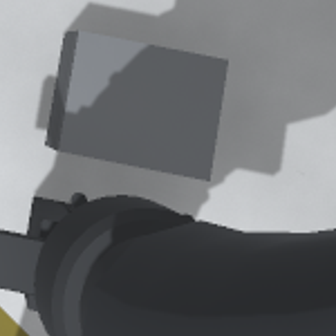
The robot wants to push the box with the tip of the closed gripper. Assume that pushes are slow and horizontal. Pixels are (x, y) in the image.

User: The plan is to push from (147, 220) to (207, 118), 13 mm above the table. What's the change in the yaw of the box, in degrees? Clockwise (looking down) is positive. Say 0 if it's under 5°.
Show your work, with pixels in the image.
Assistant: In the image, it goes mostly up.
The center of mass is at (134, 103).
The push's line passes right of the center of mass.
Pushing up, right of the center of mass, turns it counterclockwise.
Answer: -43
